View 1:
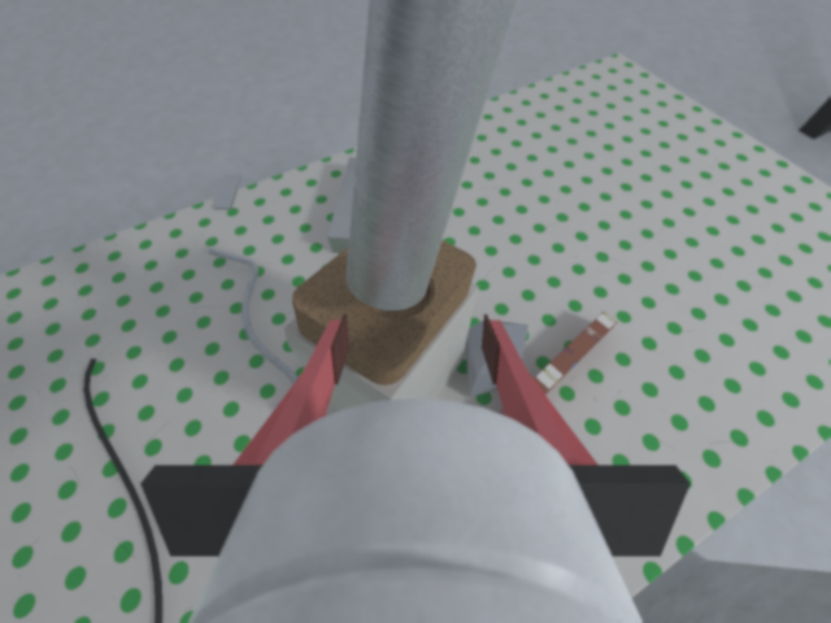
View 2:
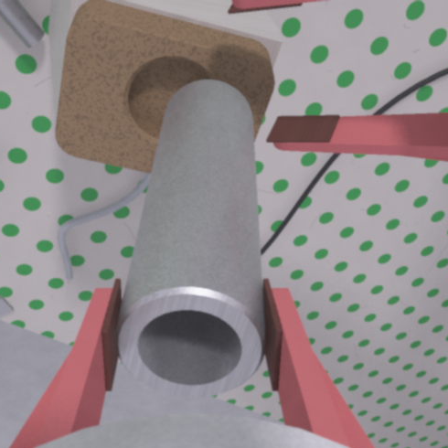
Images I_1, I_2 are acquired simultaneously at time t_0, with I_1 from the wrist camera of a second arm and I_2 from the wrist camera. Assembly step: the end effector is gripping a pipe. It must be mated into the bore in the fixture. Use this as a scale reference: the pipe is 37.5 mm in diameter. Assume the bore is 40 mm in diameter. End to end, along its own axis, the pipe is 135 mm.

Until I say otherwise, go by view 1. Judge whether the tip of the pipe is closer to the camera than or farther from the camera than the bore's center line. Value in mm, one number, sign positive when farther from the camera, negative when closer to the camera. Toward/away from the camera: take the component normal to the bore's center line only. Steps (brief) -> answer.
View 1: tip at [387, 279], bore at [393, 285]
View 2: tip at [208, 123], bore at [172, 104]
Let g be the gap along the axis, d the offset away from view 1's camera, and s the offset to the right in view 1
s ≈ -3.5 mm
In view 1 it looks 2.7 mm out along the axis: 0.69 g + 0.73 d + 0.01 s = 2.7
In view 2 it looks 15.5 mm across the axis (right is positive): -0.93 d - 0.38 s = 15.5
Solving: g = 20.1 mm, d = -15.2 mm
Answer: -15.2

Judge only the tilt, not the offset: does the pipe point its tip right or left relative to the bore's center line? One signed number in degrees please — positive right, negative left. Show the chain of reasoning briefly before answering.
Tip at [387, 279]
50 mm back along its center line: [406, 182]
If it were straight, that would be at [393, 182]
The difference has a component of 13.1 px right
At about 2.76 px/mm, that's 13.1 / 2.76 = 4.7 mm
Its rear end leans asin(4.7 / 50) = 5° that way, so its tip points left
Answer: -5

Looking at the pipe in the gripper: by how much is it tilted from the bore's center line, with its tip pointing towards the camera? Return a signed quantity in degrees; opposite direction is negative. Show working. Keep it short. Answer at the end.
If it were straight, the pipe would be seen about 44° from end-on
It's seen about 46° from end-on
Its rear end leans 46 - 44 = 2° farther from the camera, so its tip points closer to the camera
Answer: 2

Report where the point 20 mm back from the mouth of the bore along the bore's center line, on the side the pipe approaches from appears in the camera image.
[396, 257]

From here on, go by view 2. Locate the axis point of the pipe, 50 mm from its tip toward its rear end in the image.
[203, 181]

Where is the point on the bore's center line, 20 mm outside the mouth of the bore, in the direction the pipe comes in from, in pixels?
[171, 126]

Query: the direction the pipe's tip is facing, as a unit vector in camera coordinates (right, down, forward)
[0.05, -0.61, 0.79]

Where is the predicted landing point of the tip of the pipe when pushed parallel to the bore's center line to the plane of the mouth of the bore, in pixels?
[207, 101]

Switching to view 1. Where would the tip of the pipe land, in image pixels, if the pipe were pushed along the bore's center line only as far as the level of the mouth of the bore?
[385, 307]

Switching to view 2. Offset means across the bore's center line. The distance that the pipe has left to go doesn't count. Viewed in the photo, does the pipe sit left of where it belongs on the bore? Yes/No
No

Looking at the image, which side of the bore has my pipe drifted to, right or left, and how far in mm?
Right, 15.6 mm

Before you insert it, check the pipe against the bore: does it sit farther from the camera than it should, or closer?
Closer

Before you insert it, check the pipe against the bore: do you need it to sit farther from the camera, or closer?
Farther
